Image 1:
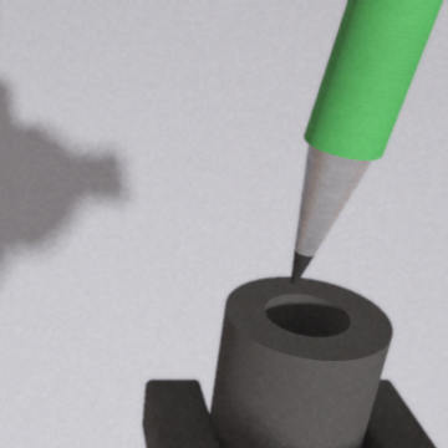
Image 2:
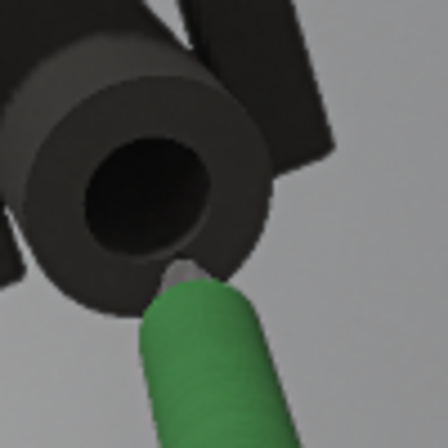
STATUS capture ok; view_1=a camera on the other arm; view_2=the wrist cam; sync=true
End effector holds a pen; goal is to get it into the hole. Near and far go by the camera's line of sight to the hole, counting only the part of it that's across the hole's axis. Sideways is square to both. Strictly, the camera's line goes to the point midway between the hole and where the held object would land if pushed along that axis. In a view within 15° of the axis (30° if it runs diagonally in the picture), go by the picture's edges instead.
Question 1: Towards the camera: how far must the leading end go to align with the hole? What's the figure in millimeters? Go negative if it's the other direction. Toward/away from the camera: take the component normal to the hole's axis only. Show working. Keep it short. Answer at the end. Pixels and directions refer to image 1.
Image 1: leading end at (293, 282), hole at (306, 314)
Image 2: leading end at (177, 256), hole at (147, 199)
Let g be the gap along the axis, d the offset away from image 1's camera, and s the offset to the right in image 1
s ≈ -1.9 mm
In image 1 it looks 3.0 mm out along the axis: 0.87 g + 0.49 d + 0.01 s = 3.0
In image 2 it looks -0.5 mm across the axis (right is positive): -0.6 d - 0.8 s = -0.5
Solving: g = 1.6 mm, d = 3.4 mm
So: +3.4

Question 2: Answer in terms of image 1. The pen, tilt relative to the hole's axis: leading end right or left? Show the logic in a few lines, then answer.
Leading end at (293, 282)
20 mm back along its center line: (360, 95)
If it were straight, that would be at (331, 91)
The difference has a component of 29.5 px right
At about 11.69 px/mm, that's 29.5 / 11.69 = 2.5 mm
Its tail end leans asin(2.5 / 20) = 7° that way, so its leading end points left
So: Left
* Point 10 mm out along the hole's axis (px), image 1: (325, 224)
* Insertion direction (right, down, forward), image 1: [0.00, 0.86, 0.51]
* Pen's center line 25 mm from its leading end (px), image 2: (215, 395)
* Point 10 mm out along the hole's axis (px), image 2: (180, 246)
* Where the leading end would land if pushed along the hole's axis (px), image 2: (172, 249)
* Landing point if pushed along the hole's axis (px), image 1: (291, 295)
